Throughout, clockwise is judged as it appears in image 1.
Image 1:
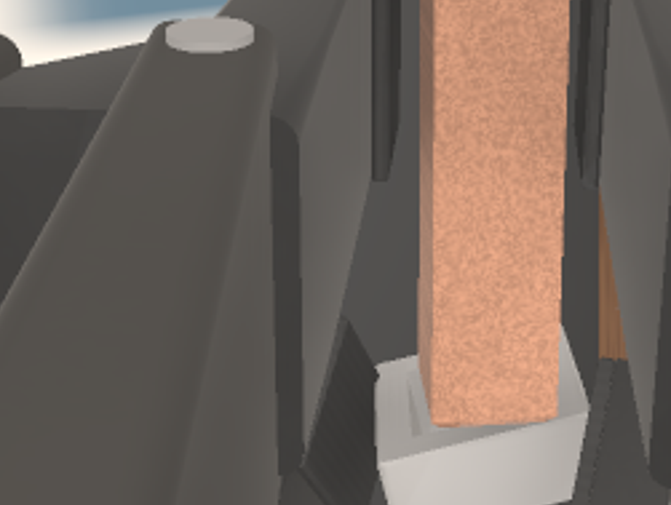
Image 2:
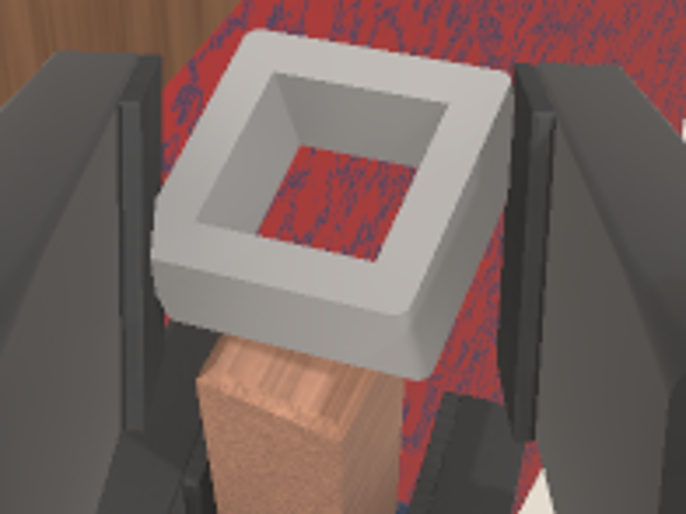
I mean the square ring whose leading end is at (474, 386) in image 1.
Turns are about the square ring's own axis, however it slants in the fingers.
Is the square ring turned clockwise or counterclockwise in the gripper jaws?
counterclockwise
